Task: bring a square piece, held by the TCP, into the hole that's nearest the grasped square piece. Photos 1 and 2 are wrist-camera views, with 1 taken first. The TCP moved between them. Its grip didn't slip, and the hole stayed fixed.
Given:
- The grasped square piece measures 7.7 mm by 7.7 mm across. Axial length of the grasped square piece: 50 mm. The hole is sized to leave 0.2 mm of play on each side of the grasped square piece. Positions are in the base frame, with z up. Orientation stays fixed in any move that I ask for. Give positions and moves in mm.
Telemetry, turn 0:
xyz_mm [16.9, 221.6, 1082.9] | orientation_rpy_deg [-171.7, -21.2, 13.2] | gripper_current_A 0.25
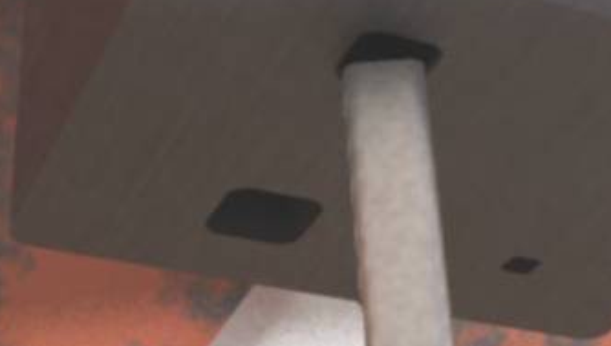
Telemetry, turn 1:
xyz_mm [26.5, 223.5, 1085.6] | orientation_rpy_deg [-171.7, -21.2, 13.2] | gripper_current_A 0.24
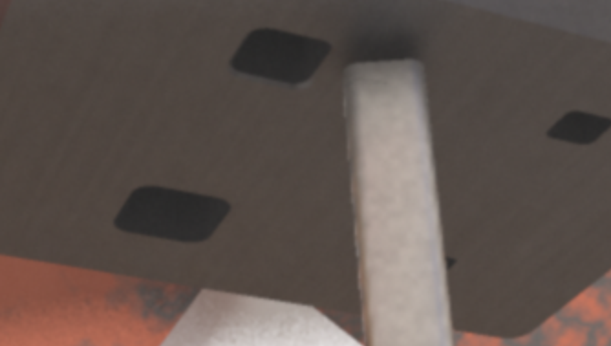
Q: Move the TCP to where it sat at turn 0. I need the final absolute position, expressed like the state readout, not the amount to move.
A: [16.9, 221.6, 1082.9]

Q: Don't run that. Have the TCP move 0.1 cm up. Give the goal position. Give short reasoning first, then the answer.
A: Now at [26.5, 223.5, 1085.6]
Move by [0.0, 0.0, 1.0]
x: 26.5 + 0.0 = 26.5
y: 223.5 + 0.0 = 223.5
z: 1085.6 + 1.0 = 1086.6
=> [26.5, 223.5, 1086.6]
